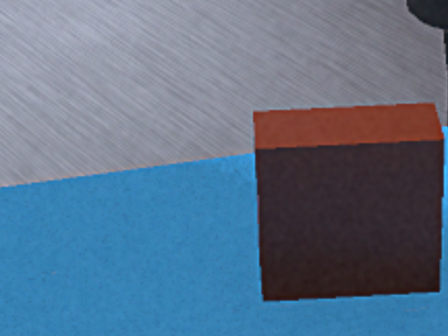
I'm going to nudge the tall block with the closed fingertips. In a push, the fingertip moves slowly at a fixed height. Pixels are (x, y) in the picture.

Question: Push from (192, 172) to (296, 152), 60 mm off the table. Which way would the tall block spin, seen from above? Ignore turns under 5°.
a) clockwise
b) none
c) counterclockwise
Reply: b
